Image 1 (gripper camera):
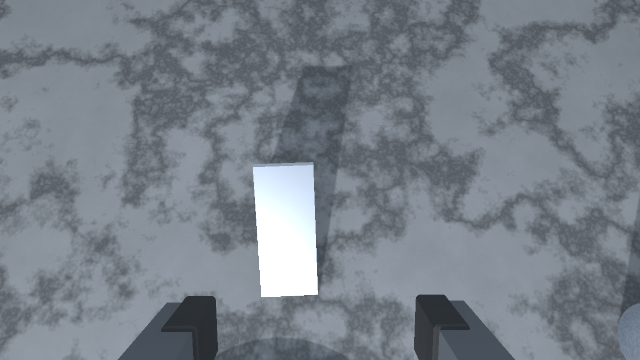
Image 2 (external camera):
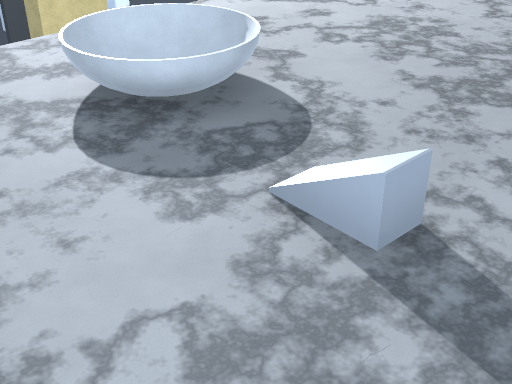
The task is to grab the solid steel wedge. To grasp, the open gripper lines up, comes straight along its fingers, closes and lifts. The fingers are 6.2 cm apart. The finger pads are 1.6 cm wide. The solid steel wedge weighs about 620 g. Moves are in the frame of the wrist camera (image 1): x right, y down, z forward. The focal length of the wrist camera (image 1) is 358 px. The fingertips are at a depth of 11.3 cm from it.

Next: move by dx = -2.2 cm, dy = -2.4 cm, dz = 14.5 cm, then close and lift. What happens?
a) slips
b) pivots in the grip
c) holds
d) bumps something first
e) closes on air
c
